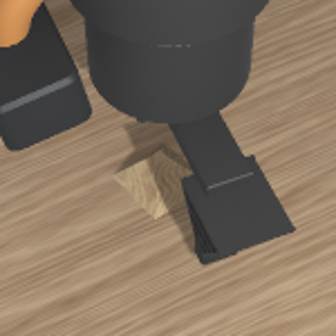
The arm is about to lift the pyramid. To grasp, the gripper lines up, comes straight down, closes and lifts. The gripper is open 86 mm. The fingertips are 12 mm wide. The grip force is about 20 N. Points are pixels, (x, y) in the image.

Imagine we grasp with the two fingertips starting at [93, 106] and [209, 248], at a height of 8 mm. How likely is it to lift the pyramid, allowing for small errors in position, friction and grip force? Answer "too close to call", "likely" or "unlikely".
too close to call
